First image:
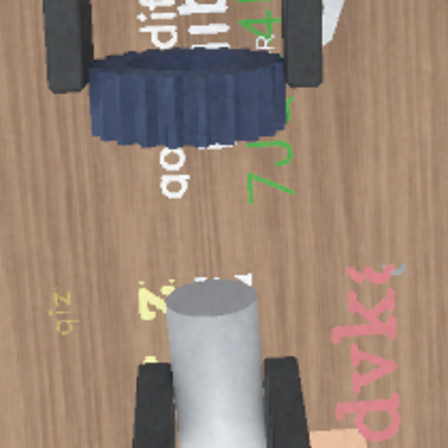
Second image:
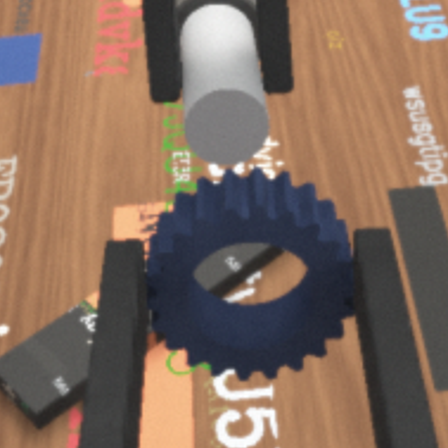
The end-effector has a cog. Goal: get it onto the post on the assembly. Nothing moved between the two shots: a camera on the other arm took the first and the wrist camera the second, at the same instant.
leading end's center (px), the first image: (188, 126)
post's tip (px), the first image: (211, 297)
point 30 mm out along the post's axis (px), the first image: (195, 105)
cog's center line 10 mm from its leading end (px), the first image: (186, 61)
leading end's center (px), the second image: (249, 253)
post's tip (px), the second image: (227, 127)
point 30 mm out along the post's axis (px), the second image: (238, 226)
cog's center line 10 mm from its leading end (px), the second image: (251, 296)
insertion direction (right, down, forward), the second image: [-0.08, -0.35, 0.93]
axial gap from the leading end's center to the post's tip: 24.8 mm
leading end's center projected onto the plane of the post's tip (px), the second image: (239, 170)
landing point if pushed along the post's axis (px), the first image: (201, 277)
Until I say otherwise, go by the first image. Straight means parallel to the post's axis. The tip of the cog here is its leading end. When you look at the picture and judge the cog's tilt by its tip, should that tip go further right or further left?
The tip should go further right.
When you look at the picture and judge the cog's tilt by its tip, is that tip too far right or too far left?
The tip is too far left.
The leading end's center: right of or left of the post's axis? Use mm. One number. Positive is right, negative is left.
-1.2
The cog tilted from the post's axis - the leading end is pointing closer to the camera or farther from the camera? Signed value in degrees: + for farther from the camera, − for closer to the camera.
-3
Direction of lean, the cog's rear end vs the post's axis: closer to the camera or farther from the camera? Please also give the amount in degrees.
3° farther
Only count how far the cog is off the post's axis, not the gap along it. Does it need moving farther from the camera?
No.
